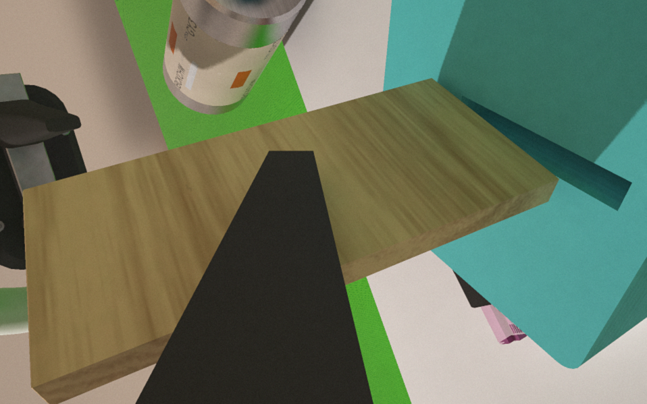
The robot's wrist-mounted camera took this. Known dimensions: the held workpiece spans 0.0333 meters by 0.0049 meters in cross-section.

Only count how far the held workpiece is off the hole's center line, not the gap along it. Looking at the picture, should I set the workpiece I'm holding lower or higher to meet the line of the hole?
lower
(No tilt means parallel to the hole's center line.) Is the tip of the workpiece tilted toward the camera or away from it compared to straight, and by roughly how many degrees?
Toward the camera, 7°
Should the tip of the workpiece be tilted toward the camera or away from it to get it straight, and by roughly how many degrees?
Away from the camera, 7°
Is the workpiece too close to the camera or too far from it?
Too far
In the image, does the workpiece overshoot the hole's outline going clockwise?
Yes.
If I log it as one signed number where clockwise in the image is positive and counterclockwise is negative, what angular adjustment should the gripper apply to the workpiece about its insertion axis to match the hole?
-6°
